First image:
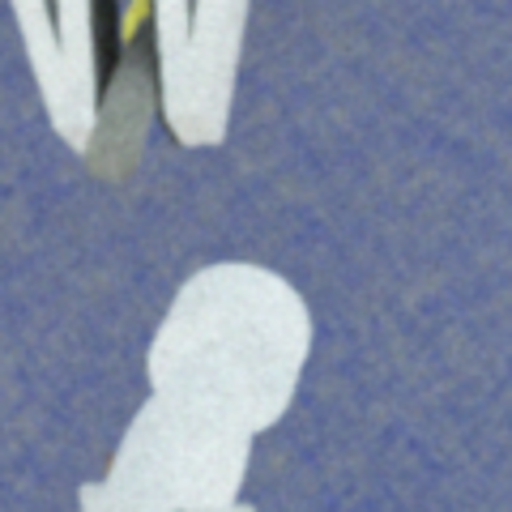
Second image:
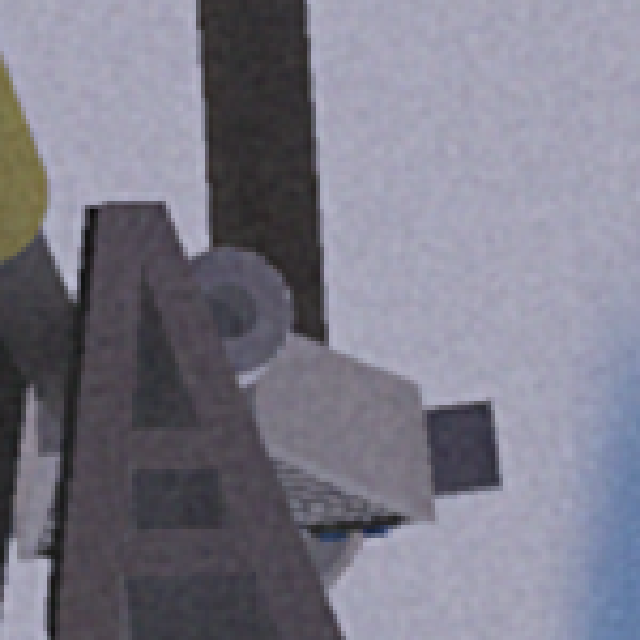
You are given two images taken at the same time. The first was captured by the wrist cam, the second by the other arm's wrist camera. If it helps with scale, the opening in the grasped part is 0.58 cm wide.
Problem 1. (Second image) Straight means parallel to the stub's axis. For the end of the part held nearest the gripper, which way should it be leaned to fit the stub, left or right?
right
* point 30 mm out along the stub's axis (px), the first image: [73, 270]
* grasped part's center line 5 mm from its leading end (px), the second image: [220, 322]
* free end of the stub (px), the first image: [111, 157]
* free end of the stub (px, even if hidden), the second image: [103, 445]
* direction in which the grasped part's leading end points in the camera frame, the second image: [0.16, -0.39, -0.91]
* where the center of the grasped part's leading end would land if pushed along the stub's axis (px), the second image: [223, 282]
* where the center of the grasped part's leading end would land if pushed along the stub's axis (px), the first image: [243, 289]
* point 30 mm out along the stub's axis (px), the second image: [138, 510]
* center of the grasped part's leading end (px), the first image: [241, 323]
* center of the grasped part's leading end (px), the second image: [228, 311]
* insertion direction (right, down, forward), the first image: [0.04, -0.42, 0.91]
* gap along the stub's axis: 8 mm
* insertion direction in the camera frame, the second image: [-0.06, -0.49, -0.87]
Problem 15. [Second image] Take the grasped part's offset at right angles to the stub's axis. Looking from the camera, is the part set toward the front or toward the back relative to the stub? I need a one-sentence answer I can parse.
It is set toward the back.
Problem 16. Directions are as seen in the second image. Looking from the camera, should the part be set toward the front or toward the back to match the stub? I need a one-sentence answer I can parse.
It should be set toward the front.
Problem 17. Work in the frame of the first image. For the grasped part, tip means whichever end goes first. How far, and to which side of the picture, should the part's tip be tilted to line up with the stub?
10° to the left
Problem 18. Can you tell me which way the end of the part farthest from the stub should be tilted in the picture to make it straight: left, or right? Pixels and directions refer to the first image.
Right
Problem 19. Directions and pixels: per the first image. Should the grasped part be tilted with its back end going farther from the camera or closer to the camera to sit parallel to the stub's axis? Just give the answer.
closer
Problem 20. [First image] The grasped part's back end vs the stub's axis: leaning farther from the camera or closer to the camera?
farther
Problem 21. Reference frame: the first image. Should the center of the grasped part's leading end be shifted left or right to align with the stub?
left
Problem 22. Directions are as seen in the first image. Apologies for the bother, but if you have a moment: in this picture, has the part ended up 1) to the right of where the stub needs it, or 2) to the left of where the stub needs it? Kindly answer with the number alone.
1
